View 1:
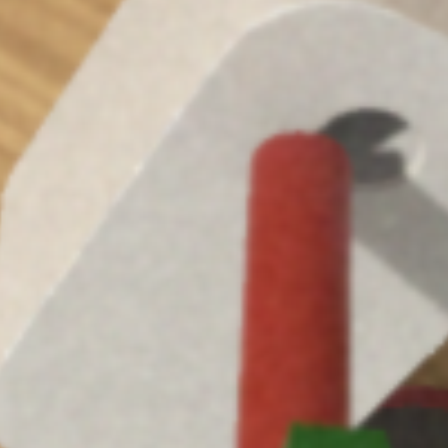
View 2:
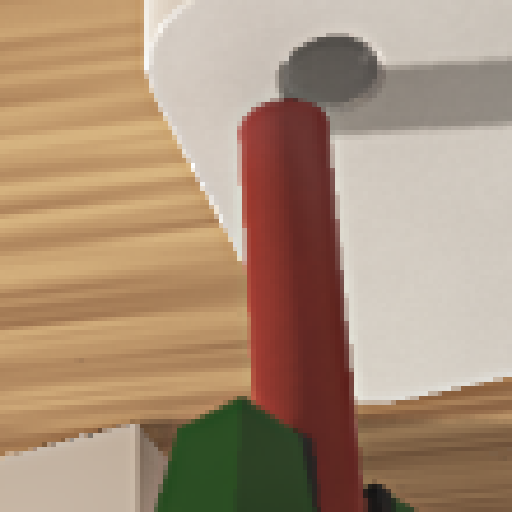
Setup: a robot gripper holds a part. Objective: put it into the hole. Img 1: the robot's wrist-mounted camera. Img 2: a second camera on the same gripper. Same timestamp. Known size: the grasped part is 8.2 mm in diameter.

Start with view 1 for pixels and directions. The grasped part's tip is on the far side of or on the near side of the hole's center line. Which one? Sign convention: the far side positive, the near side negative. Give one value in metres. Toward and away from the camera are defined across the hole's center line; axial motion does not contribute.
-0.0011
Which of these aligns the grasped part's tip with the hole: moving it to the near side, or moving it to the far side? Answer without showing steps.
far side
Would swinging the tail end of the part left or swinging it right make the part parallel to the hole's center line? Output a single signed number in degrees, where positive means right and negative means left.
2
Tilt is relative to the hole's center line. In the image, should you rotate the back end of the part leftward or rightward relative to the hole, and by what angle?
Rightward, 2°
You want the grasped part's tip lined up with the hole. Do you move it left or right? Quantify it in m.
right, 0.0055 m
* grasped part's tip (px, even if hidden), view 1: (300, 162)
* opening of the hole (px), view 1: (367, 151)
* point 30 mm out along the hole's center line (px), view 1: (384, 440)
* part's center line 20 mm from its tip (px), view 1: (295, 352)
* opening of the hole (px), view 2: (331, 76)
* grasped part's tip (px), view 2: (283, 125)
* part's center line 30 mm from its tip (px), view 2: (304, 410)
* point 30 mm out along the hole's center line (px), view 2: (361, 352)
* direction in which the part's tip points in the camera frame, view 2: [0.00, -0.87, 0.49]
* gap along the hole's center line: 0.0021 m
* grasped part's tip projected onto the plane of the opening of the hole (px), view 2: (282, 108)
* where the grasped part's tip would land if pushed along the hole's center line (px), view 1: (299, 144)
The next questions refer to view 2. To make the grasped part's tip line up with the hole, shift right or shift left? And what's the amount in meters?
right, 0.0046 m
